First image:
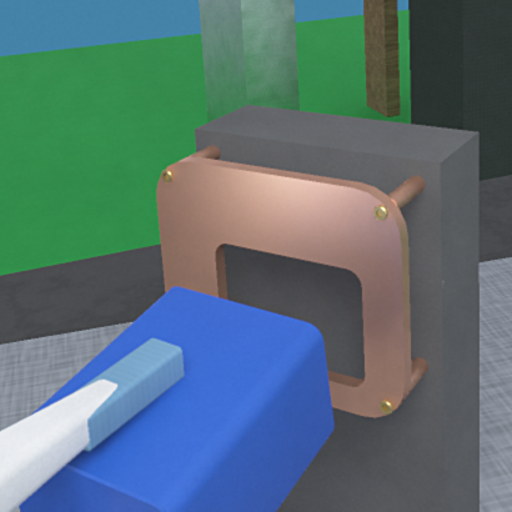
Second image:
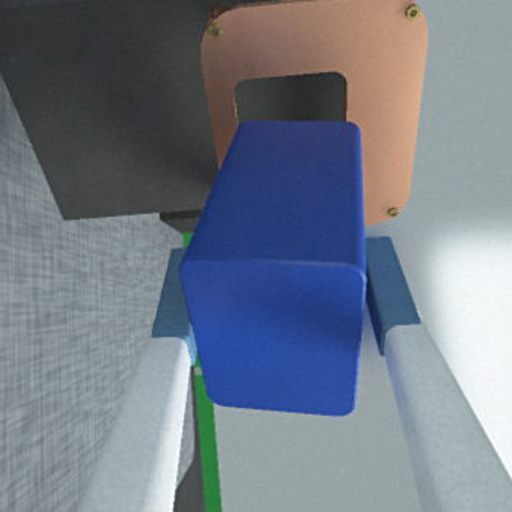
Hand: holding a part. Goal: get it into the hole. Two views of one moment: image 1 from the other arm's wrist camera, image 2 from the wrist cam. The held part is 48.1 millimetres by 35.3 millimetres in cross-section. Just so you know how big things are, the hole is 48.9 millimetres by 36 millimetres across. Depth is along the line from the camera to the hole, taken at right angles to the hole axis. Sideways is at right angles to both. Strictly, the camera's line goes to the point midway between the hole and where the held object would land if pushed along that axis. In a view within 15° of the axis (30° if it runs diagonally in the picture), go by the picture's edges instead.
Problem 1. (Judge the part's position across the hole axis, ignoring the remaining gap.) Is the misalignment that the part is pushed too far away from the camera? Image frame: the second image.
Yes

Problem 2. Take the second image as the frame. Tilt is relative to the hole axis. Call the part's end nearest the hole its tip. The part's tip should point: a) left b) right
a

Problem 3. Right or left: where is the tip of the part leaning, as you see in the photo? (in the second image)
right

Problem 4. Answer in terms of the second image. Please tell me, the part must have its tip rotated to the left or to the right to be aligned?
To the left.
